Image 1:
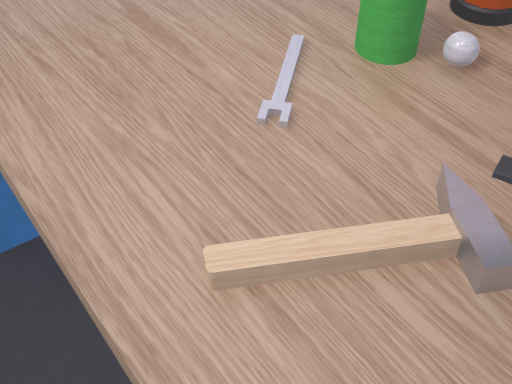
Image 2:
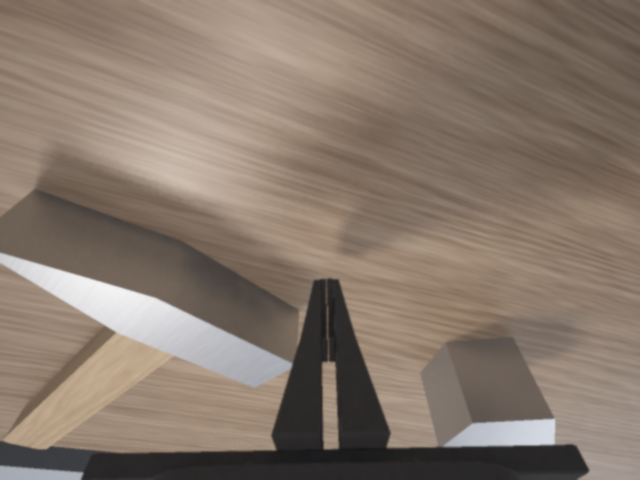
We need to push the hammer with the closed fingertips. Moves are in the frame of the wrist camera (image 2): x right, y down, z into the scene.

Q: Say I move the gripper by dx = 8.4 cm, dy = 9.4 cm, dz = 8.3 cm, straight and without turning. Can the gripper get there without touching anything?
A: No

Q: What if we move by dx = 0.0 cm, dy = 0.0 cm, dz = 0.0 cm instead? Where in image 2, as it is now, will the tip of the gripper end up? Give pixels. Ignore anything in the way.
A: (326, 291)

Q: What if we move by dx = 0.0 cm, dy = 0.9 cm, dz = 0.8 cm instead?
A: (326, 309)

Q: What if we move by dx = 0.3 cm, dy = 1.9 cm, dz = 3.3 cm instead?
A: (331, 317)

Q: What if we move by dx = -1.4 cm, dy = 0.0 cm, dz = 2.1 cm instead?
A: (296, 283)

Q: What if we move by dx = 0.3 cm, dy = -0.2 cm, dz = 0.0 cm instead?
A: (333, 284)

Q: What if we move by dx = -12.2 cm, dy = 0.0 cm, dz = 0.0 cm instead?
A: (28, 290)
